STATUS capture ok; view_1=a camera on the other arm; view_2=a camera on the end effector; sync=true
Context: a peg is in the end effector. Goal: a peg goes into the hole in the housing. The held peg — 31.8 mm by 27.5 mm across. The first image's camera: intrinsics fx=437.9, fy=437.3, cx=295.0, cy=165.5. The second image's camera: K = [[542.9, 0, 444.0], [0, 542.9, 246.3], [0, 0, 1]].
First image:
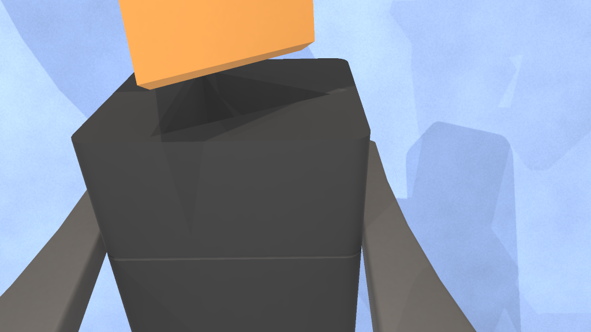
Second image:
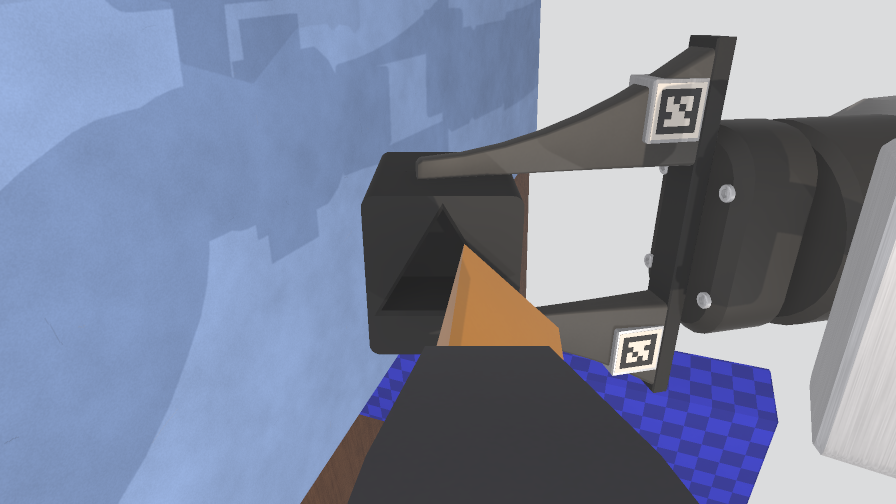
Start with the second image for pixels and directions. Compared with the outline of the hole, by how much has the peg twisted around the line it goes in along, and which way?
Anticlockwise, 17°.

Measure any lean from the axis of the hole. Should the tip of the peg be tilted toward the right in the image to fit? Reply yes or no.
no

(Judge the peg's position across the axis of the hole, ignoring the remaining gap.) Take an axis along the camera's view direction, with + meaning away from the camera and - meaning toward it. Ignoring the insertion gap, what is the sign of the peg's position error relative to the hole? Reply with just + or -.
+

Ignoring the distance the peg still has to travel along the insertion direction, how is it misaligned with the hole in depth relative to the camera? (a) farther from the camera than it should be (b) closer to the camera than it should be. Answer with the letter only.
a

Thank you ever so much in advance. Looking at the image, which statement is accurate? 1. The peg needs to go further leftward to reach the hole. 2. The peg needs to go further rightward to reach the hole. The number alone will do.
1

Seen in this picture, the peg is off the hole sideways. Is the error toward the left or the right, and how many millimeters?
Toward the right, 10 mm

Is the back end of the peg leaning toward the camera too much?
No

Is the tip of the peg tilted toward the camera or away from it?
toward
